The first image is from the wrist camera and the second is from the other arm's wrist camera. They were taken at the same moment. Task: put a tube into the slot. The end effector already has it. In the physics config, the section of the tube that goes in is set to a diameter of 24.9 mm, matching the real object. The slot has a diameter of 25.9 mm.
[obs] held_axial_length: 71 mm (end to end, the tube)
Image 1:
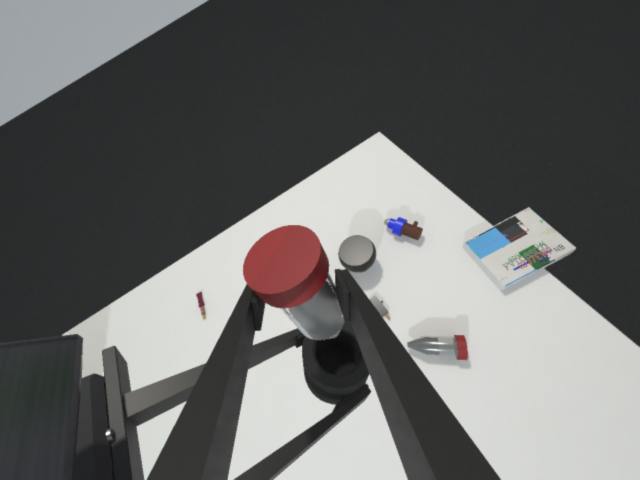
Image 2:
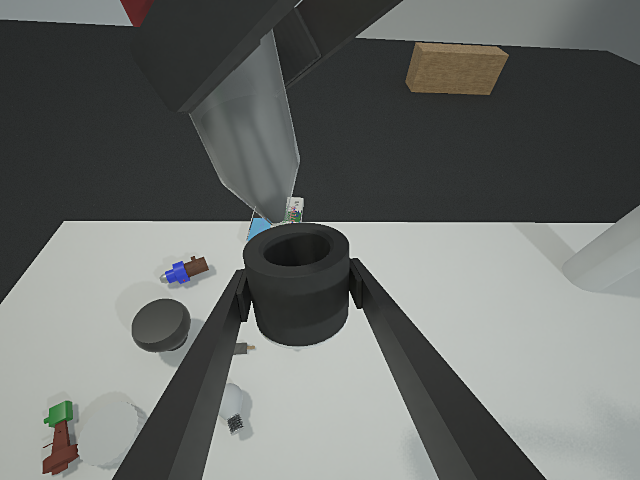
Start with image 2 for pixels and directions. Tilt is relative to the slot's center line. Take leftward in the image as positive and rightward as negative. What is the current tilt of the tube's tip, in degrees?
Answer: -8°
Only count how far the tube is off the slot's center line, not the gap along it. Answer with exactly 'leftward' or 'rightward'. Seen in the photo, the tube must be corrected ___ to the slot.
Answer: rightward
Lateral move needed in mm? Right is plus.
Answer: 6 mm
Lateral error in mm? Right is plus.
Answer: -6 mm
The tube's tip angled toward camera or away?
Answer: away
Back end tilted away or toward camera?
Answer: toward
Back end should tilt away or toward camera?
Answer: away
